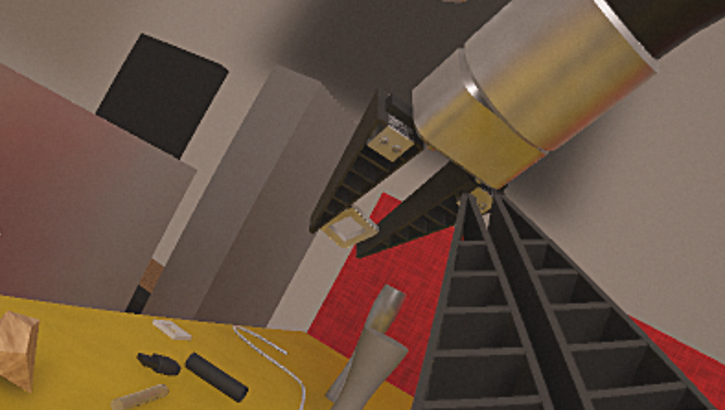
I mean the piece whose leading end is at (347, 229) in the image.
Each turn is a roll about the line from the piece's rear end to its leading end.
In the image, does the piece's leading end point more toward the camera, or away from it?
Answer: toward

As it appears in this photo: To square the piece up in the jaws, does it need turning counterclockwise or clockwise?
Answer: counterclockwise
